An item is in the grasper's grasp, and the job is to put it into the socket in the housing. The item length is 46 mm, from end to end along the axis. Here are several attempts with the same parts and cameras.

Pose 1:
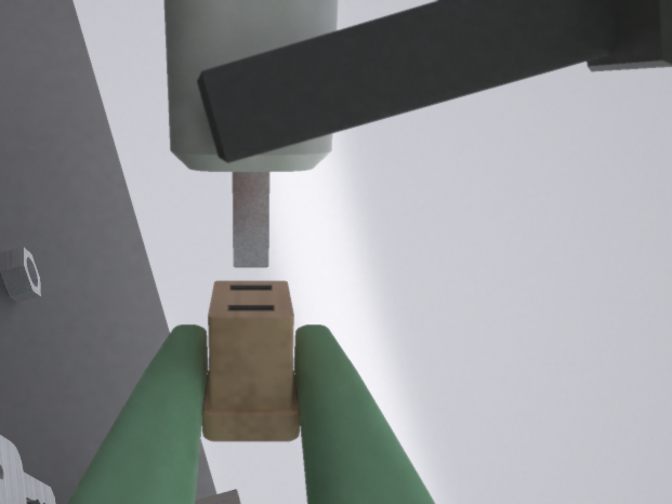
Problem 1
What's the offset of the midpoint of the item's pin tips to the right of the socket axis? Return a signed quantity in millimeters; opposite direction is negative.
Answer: 0.0

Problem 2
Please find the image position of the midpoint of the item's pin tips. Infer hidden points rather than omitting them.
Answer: (251, 258)

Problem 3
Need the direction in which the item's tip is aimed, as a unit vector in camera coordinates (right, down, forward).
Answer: [0.00, 0.94, 0.34]

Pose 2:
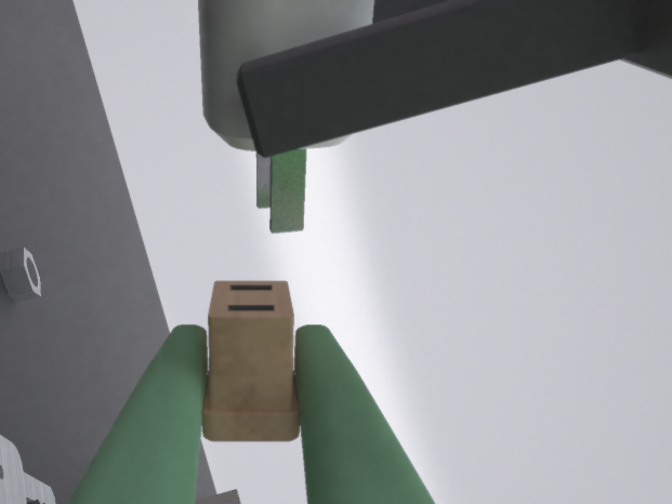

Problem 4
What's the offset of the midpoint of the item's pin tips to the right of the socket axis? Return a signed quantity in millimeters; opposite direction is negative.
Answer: 5.3

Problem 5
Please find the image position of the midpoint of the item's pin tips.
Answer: (278, 219)

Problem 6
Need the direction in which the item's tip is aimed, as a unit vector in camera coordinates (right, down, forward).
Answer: [0.01, 0.85, 0.53]

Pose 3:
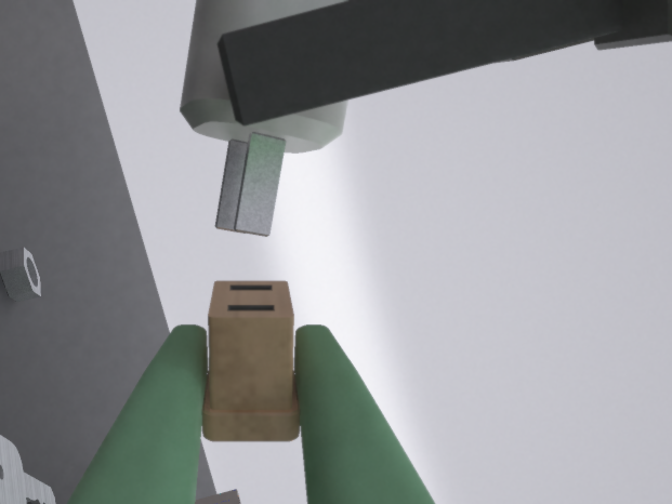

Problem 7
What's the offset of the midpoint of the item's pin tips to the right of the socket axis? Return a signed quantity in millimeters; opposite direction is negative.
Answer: -1.9

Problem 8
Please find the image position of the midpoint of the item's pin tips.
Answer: (240, 232)

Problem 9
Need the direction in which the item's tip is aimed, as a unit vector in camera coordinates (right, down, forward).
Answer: [-0.17, 0.98, 0.13]

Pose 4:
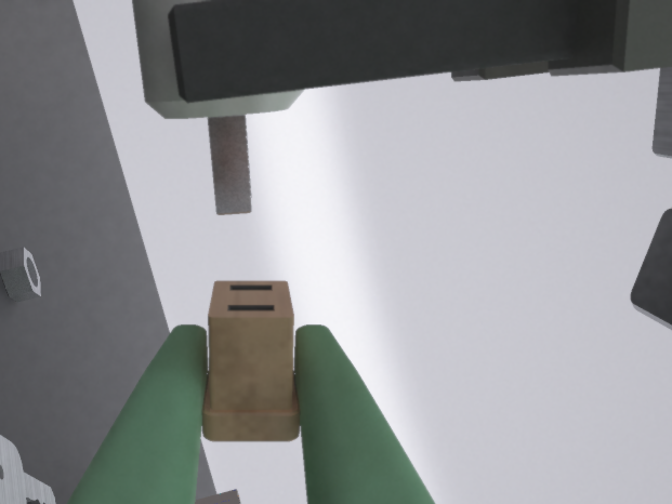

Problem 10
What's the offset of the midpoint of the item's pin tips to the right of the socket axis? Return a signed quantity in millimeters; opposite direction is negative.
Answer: -2.9

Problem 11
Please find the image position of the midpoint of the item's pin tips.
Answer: (235, 206)

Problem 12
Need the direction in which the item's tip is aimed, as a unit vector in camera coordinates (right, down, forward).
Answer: [0.07, 0.92, 0.38]

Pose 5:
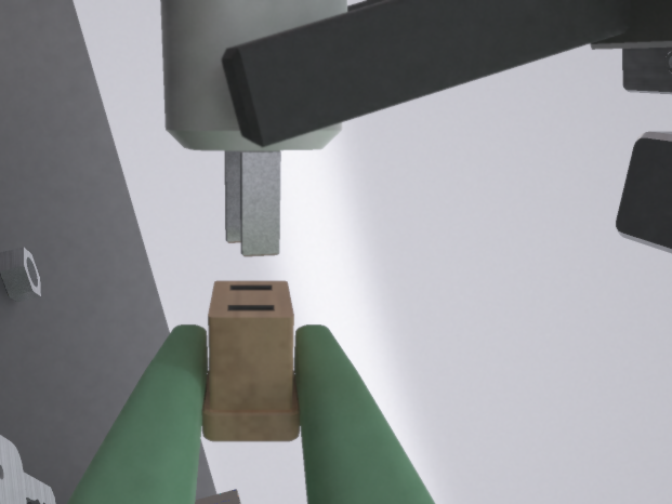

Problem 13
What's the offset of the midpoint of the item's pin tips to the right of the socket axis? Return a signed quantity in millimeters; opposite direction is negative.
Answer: 0.0

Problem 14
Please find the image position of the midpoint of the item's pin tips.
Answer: (251, 248)

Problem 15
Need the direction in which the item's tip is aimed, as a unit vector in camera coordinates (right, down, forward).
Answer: [0.00, 0.95, 0.30]

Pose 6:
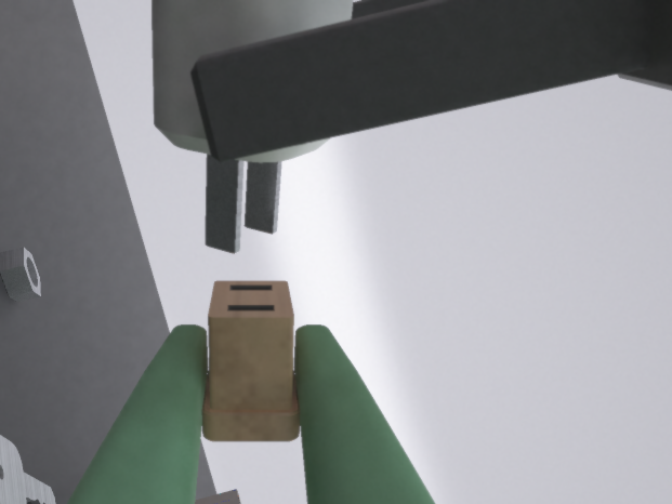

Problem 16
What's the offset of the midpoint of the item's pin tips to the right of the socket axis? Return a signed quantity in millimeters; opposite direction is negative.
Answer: -1.6

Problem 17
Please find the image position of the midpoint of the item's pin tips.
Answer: (242, 239)

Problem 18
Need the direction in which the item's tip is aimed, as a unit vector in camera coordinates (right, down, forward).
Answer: [-0.05, 0.88, 0.47]

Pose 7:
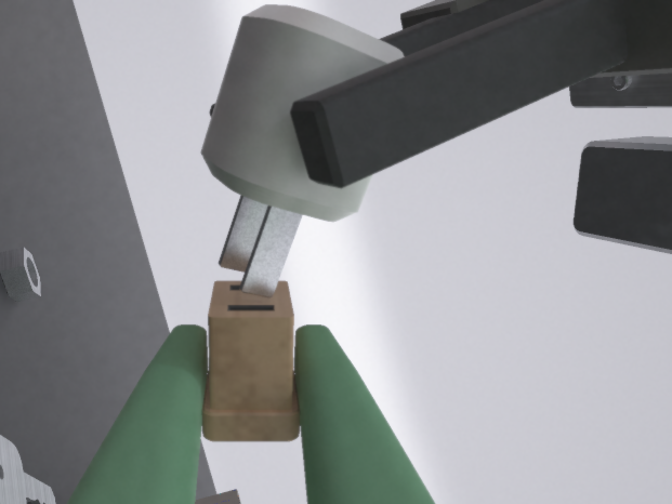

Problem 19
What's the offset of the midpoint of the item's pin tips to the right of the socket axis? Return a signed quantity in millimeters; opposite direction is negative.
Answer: -1.4

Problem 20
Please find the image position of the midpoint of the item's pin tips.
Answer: (243, 281)

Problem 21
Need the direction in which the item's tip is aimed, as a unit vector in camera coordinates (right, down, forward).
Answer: [-0.32, 0.89, 0.33]

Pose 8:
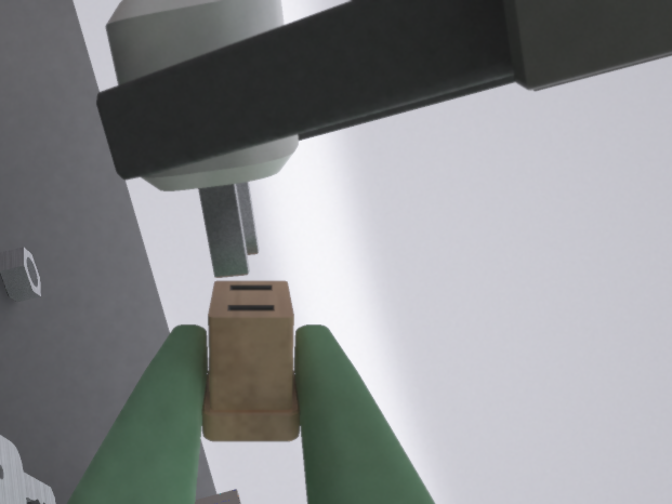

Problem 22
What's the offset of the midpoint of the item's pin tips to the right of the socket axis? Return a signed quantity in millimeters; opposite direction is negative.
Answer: -2.4

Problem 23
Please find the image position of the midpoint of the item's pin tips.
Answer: (238, 265)

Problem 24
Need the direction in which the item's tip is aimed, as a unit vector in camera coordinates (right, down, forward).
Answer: [0.15, 0.92, 0.37]
